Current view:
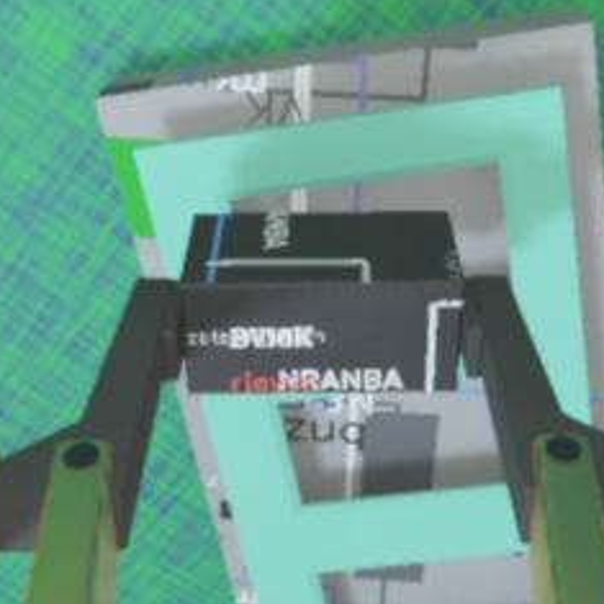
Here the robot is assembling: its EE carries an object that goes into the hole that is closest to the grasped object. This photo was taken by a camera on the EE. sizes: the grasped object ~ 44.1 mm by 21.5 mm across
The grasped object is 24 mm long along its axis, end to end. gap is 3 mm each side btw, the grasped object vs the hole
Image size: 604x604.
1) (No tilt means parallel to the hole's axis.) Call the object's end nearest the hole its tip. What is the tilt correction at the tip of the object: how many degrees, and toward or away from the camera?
3° away from the camera

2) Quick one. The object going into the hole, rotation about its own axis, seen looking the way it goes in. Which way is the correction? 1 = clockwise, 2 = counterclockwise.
2

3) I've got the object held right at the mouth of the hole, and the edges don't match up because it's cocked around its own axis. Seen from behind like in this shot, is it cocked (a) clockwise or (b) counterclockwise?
a

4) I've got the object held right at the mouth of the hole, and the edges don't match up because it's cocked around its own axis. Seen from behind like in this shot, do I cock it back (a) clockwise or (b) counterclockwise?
b

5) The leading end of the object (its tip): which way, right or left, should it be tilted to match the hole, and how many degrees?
Right, 4°

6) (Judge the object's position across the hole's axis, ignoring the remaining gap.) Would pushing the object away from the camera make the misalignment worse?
No

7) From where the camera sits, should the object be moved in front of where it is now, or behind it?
behind

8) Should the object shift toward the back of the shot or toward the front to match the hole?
Toward the back

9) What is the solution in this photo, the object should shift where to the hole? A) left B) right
B

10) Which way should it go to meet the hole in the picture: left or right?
Right
